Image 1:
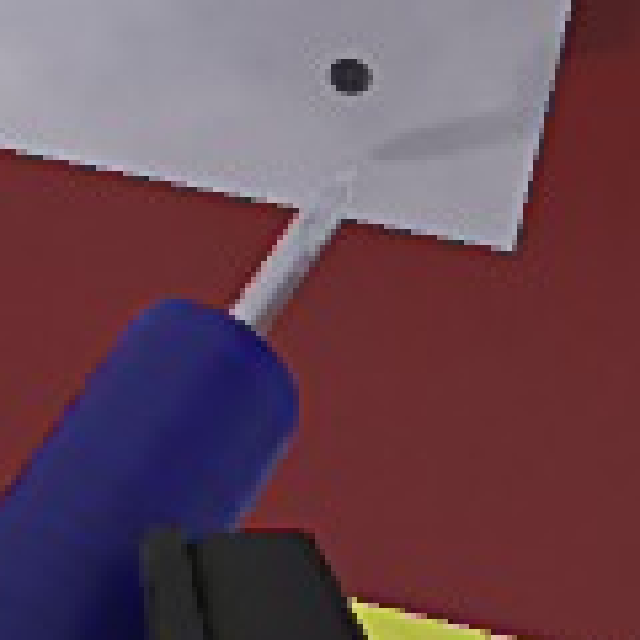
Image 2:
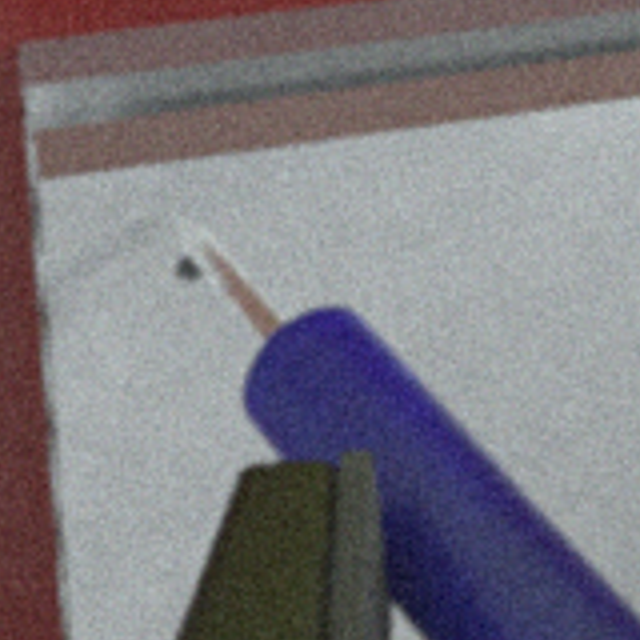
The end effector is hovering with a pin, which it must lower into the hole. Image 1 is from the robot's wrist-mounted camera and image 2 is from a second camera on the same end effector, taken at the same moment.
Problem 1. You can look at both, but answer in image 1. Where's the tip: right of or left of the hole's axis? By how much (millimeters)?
right, 0.7 mm
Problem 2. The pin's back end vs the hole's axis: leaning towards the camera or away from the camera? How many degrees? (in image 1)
away, 1°
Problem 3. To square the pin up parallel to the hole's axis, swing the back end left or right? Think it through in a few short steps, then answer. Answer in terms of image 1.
Tip at (352, 169)
30 mm back along its center line: (102, 535)
If it were straight, that would be at (302, 591)
The difference has a component of 207.4 px left
At about 23.13 px/mm, that's 207.4 / 23.13 = 9.0 mm
Its back end leans asin(9.0 / 30) = 17° that way, so its tip points right
So: right
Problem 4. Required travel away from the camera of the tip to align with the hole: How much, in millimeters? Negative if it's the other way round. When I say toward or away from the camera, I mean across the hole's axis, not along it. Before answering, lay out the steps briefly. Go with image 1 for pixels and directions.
Image 1: tip at (352, 169), hole at (350, 76)
Image 2: tip at (177, 217), hole at (190, 268)
Let g be the gap along the axis, d the offset away from image 1's camera, and s the offset to the right in image 1
s ≈ 0.7 mm
In image 1 it looks 4.9 mm out along the axis: 0.58 g + 0.81 d = 4.9
In image 2 it looks -3.6 mm out along the axis: 0.64 g - 0.76 d - 0.09 s = -3.6
Solving: g = 0.9 mm, d = 5.4 mm
So: -5.4
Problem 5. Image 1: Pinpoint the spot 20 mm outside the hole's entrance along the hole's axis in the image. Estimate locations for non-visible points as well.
(318, 326)
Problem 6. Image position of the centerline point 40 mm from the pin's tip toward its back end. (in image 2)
(506, 601)
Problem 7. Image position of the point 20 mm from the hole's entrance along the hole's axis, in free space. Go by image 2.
(241, 472)
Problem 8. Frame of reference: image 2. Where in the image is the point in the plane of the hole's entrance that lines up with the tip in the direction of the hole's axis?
(175, 209)
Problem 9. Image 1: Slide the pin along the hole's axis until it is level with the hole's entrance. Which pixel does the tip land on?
(353, 158)
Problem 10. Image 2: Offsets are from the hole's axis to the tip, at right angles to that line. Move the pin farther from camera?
Yes
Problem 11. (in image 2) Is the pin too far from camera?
No
